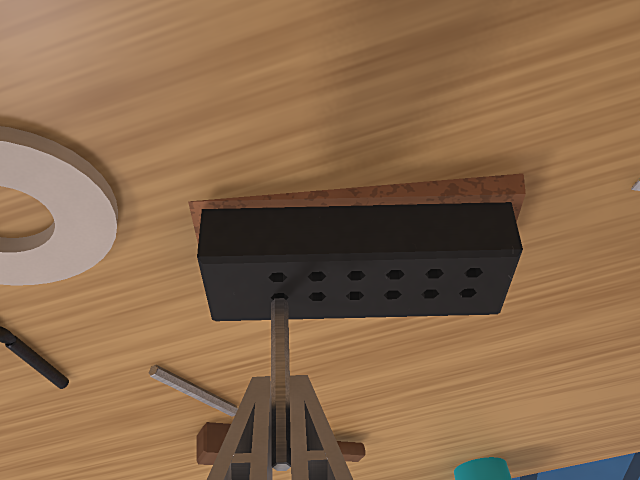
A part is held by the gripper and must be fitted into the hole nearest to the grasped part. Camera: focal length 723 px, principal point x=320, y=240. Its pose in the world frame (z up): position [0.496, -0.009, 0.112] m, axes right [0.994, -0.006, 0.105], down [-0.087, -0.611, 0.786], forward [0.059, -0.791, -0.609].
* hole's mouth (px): x=279, y=297
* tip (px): x=279, y=302
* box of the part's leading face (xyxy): [271, 297, 287, 306]
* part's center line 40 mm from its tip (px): x=281, y=461
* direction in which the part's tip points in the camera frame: [-0.05, -0.73, 0.68]
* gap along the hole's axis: 1.7 mm
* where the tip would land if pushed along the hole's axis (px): x=279, y=296
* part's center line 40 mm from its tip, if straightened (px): x=277, y=469
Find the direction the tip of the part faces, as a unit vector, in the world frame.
[0.06, -0.09, -0.99]
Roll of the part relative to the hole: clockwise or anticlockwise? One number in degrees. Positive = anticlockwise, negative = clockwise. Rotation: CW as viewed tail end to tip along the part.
-1.5
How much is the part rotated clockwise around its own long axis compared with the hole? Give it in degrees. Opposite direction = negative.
1.5
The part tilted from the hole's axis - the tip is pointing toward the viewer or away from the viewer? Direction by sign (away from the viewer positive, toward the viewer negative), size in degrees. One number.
5.2
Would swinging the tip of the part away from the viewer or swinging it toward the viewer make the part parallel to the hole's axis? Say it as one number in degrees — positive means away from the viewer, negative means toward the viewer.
-5.2
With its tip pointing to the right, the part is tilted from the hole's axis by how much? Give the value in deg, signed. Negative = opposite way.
-1.1
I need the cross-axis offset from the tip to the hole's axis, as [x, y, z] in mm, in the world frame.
[0.0, -0.6, 0.0]
